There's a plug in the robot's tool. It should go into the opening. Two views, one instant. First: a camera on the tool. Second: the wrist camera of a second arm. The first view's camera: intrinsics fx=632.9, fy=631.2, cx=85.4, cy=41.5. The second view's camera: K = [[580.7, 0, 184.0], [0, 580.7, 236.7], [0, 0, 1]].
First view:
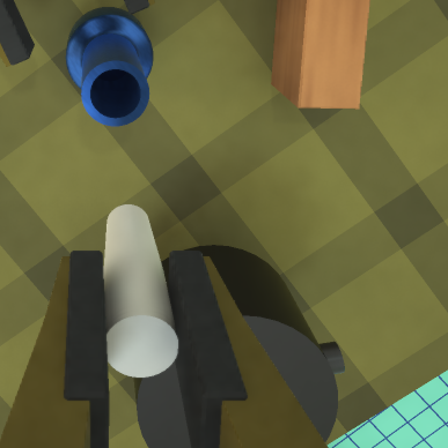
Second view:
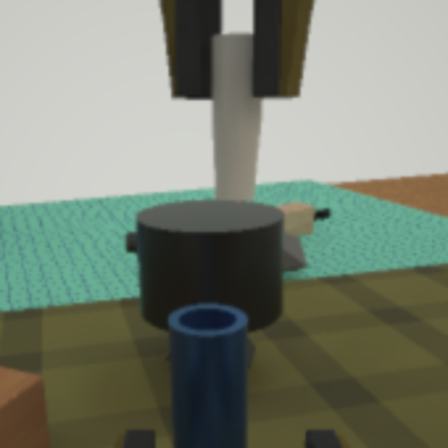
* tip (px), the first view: [127, 223]
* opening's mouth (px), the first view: [115, 93]
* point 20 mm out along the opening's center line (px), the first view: [119, 118]
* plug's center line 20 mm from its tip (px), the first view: [134, 281]
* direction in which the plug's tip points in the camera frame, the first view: [0.01, -0.27, 0.96]
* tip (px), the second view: [234, 198]
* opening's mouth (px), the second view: [207, 319]
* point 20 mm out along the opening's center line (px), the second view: [206, 227]
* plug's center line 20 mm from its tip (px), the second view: [237, 113]
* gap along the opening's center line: 21.4 mm
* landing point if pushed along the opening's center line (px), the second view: [234, 283]
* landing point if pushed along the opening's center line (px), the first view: [122, 183]

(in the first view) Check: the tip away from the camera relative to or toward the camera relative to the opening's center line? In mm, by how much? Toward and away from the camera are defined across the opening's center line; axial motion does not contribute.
away, 23.5 mm

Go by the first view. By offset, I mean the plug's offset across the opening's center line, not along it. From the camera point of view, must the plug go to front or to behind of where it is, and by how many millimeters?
To front, 23.5 mm

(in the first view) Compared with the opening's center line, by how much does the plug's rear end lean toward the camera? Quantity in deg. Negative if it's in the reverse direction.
-5

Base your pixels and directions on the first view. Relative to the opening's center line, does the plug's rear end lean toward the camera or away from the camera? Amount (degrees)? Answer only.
away, 5°
